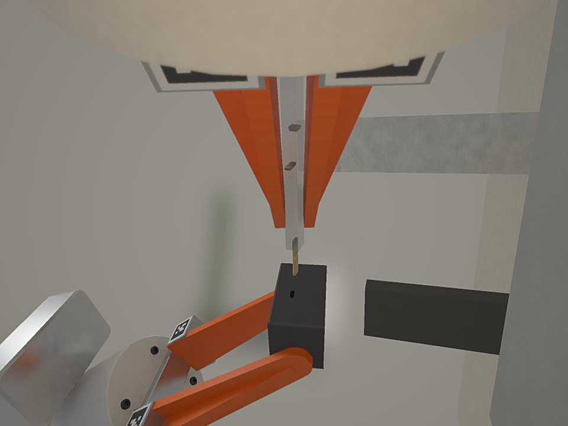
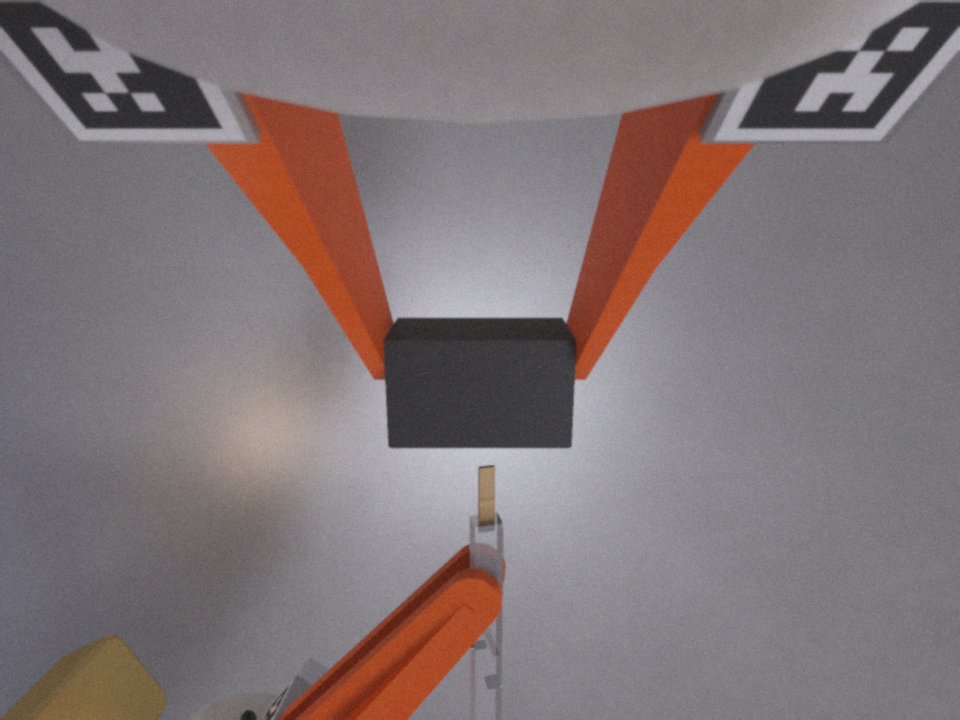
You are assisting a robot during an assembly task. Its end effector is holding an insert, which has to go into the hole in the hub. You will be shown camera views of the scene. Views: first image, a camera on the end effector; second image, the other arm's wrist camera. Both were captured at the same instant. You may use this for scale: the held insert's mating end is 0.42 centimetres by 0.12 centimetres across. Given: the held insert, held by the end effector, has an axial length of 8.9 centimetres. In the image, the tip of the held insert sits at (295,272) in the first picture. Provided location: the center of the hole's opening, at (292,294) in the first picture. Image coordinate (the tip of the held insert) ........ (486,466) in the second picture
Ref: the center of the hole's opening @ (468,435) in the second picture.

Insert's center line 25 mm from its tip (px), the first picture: (294,222)
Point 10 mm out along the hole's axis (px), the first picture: (291,275)
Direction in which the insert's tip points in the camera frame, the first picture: [0.03, 0.87, 0.49]
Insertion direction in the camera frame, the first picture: [0.03, 0.87, 0.49]
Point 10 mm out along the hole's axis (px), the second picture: (469,475)
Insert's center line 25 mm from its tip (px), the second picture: (486,559)
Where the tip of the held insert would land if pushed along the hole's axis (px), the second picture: (486,433)
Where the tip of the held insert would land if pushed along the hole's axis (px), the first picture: (295,288)

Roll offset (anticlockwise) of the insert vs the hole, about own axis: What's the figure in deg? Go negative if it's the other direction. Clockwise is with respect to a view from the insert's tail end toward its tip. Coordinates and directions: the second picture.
-15

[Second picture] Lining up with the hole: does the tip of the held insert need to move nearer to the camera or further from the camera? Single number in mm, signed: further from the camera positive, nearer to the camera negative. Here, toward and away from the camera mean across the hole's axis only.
-1.2

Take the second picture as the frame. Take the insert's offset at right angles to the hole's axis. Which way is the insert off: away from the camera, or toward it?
away

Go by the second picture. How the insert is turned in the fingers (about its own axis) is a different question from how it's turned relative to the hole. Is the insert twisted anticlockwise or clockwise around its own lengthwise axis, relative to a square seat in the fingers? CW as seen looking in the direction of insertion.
Clockwise

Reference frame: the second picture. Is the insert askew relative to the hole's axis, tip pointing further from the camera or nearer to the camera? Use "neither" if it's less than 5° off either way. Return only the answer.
neither

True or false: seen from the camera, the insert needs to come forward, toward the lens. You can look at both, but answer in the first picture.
True

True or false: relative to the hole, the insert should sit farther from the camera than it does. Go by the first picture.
False

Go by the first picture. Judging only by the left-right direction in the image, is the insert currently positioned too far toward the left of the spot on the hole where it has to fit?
No
